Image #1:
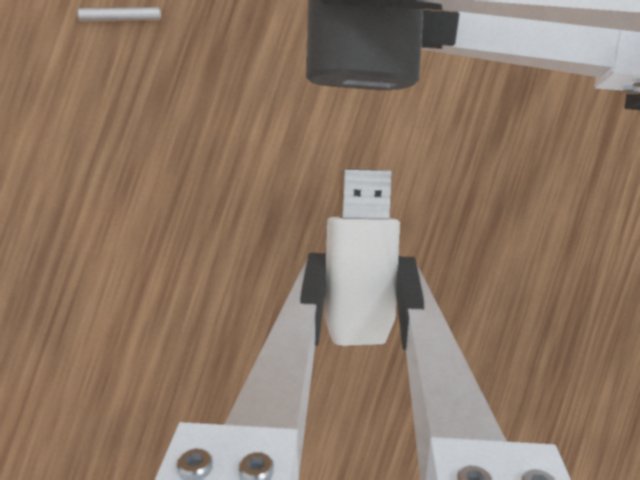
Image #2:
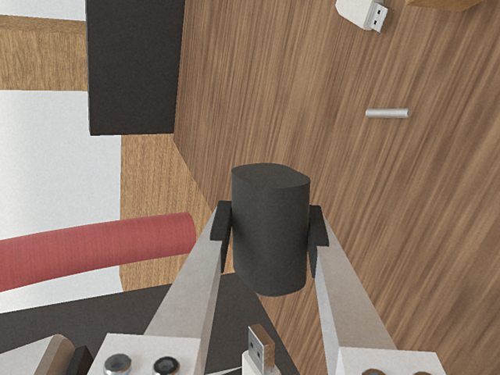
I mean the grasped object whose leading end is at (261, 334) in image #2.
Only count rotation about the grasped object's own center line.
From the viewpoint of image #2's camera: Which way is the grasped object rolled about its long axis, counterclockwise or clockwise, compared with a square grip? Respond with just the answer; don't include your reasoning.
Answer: counterclockwise
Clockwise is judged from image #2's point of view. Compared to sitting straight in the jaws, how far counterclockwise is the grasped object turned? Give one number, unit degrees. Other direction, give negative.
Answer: 17
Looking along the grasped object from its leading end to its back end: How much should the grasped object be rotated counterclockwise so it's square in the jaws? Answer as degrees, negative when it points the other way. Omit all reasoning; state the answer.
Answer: -17
